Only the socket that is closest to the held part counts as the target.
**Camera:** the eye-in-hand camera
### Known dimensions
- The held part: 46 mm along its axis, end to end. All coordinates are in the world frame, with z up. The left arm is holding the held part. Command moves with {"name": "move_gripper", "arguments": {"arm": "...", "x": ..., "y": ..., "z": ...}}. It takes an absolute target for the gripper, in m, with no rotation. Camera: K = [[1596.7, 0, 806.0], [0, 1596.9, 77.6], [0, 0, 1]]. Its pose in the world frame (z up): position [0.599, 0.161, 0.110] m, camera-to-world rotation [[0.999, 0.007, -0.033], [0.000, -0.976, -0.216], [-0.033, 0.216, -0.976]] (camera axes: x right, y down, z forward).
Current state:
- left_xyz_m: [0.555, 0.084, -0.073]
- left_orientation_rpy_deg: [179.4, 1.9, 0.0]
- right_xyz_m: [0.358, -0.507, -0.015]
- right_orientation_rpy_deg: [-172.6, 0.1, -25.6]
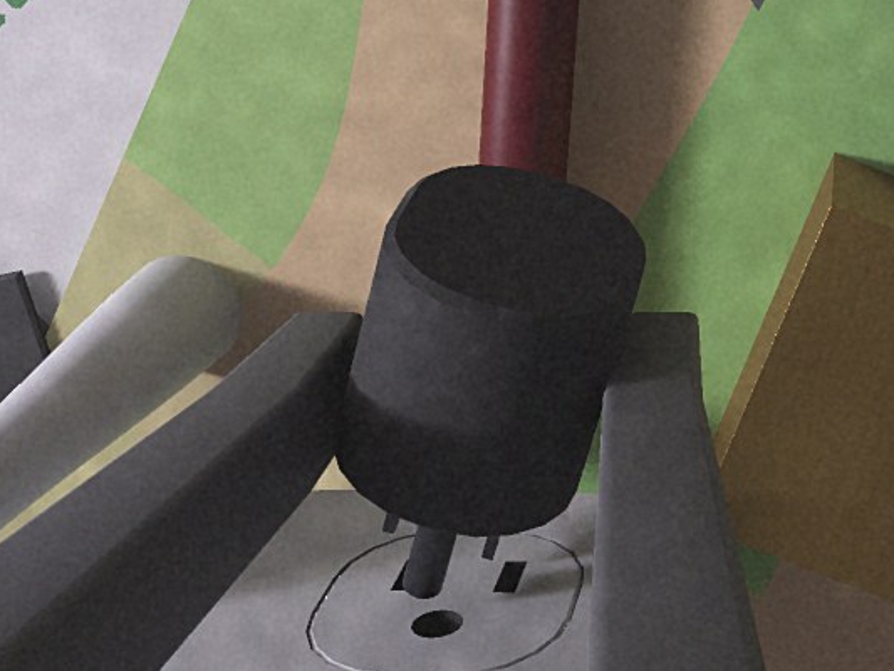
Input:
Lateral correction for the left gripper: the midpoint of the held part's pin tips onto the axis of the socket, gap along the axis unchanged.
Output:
{"name": "move_gripper", "arguments": {"arm": "left", "x": 0.558, "y": 0.084, "z": -0.070}}

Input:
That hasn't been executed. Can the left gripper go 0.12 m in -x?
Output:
{"name": "move_gripper", "arguments": {"arm": "left", "x": 0.435, "y": 0.084, "z": -0.073}}

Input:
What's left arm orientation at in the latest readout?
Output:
[179.4, 1.9, 0.0]
